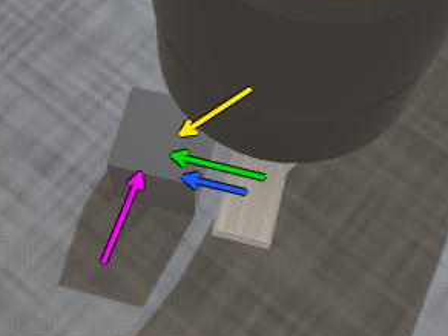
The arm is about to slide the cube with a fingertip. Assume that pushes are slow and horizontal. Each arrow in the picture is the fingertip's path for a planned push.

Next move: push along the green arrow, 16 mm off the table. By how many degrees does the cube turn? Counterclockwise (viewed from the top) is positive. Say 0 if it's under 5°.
0
